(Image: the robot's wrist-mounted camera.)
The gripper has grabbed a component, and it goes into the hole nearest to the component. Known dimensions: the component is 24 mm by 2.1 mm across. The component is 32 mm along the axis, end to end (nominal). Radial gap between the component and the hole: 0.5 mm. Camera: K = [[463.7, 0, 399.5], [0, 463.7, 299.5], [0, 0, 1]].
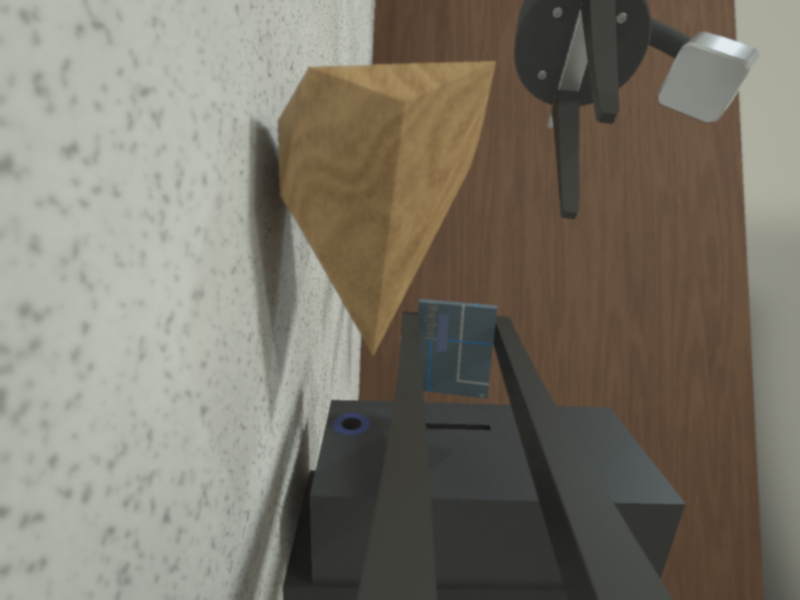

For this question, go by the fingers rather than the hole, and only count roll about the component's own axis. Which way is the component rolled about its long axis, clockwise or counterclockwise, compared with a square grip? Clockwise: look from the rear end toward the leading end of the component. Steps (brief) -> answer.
Across its leading end, its midline runs from (415, 388) to (487, 397)
Square in the fingers, that would run from (415, 392) to (487, 393)
So it's rolled about 11° clockwise
Answer: Clockwise

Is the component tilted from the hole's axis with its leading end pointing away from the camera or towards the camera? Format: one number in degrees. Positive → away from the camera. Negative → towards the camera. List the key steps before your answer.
If it were straight, the component would be seen about 59° from end-on
It's seen about 58° from end-on
Its rear end leans 59 - 58 = 1° towards the camera, so its leading end points away from the camera
Answer: +1

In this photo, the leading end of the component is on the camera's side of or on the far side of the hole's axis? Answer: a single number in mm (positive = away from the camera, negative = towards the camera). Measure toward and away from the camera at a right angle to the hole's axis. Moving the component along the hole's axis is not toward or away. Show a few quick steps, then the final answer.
Leading end at (451, 393), hole at (453, 426)
Gap along the axis ≈ 12.0 mm
Pushed straight in, it lands at (448, 423)
Its miss has a component of 2.4 px away from the camera
Scale that way ≈ 1.74 px/mm
Offset = 2.4 / 1.74 = 1.4 mm
Answer: +1.4

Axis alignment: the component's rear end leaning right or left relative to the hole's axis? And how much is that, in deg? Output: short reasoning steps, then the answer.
Leading end at (451, 393)
30 mm back along its center line: (456, 309)
If it were straight, that would be at (459, 309)
The difference has a component of 2.2 px left
At about 3.25 px/mm, that's 2.2 / 3.25 = 0.7 mm
Its rear end leans asin(0.7 / 30) = 1° that way, so its leading end points right
Answer: Left, 1 deg

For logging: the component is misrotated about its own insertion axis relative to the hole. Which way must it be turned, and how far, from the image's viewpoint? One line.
counterclockwise 12 degrees

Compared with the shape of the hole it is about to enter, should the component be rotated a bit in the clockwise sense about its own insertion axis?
No

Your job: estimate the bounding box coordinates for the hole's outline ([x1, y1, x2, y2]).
[416, 422, 491, 430]

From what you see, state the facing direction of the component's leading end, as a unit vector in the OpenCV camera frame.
[-0.02, 0.94, 0.35]

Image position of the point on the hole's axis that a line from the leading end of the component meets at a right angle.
(457, 396)
